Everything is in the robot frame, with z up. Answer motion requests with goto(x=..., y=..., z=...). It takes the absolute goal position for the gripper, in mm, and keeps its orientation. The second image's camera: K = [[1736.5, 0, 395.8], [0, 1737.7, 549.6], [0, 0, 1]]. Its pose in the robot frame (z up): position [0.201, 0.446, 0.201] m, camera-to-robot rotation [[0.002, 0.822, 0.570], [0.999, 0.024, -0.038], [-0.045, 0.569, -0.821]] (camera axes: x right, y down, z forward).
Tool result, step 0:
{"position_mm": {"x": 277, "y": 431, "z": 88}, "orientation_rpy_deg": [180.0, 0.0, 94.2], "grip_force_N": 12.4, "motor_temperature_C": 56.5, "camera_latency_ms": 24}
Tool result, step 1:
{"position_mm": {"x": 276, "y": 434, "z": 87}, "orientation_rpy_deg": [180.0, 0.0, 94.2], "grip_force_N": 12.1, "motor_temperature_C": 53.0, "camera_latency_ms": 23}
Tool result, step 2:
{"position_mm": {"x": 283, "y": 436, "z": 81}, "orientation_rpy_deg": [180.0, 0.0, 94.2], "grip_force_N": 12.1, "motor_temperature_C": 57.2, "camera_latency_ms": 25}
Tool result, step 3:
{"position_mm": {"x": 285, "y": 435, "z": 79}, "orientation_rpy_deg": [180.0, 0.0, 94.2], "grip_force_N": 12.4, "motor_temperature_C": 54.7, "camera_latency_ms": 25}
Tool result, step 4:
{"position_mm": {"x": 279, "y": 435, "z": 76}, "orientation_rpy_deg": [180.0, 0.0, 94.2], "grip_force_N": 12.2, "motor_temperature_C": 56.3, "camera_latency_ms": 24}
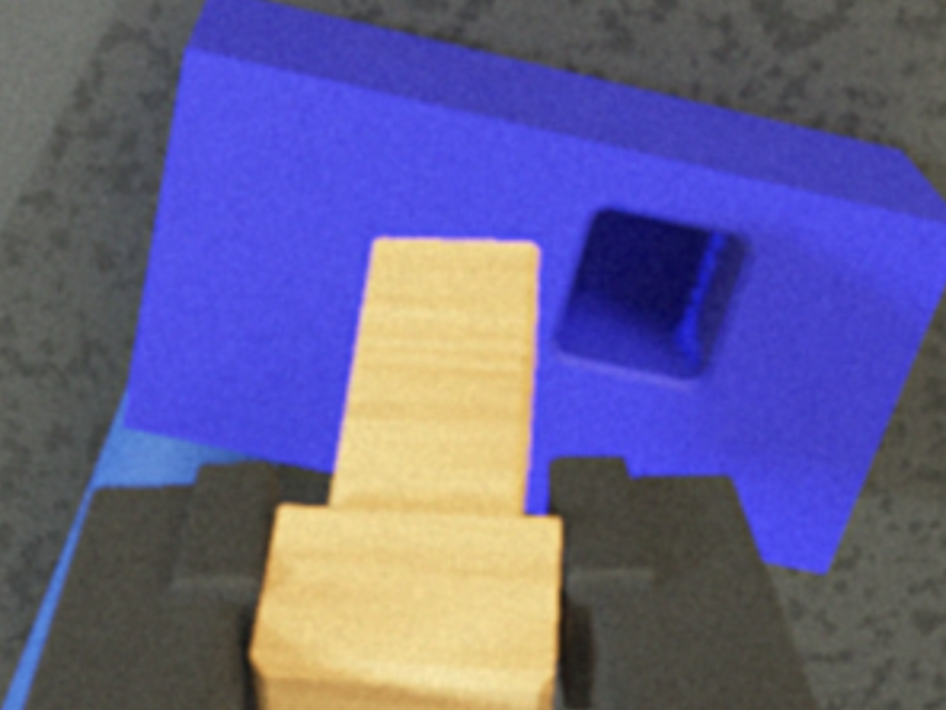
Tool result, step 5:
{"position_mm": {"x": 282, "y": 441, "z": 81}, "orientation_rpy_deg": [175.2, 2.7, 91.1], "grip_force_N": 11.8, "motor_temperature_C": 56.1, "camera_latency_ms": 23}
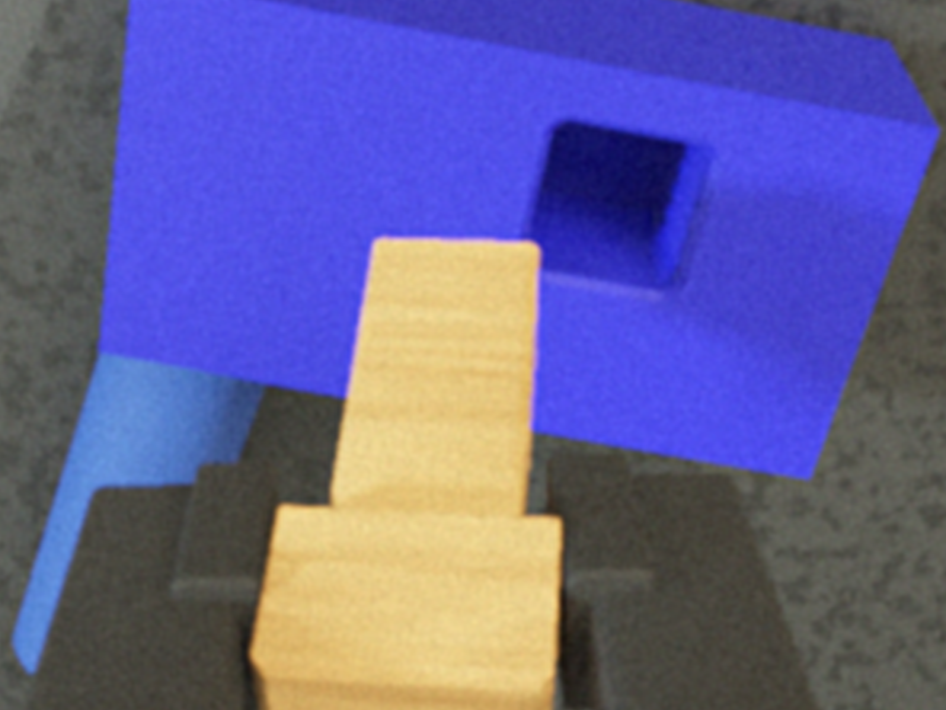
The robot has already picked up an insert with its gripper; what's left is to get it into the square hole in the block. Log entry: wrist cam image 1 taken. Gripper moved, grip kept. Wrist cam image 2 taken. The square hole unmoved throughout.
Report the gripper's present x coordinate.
282
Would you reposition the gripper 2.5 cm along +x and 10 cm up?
goto(x=307, y=441, z=181)
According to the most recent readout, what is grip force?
11.8 N
